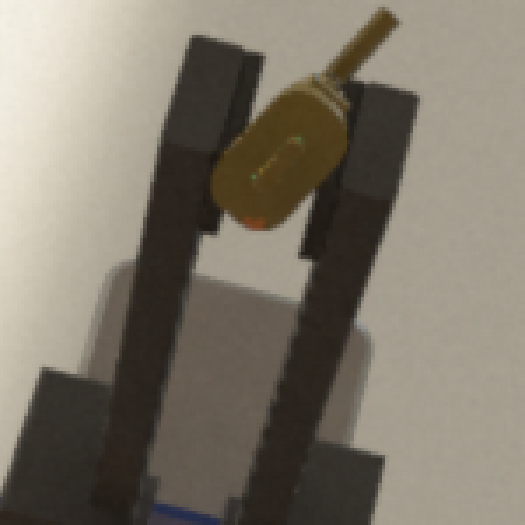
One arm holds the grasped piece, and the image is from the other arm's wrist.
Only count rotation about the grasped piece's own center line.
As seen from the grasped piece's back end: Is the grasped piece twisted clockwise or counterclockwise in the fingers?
Counterclockwise

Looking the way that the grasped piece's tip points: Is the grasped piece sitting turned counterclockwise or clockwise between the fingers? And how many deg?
Counterclockwise, 27°

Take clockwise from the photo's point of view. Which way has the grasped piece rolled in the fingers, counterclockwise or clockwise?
Clockwise
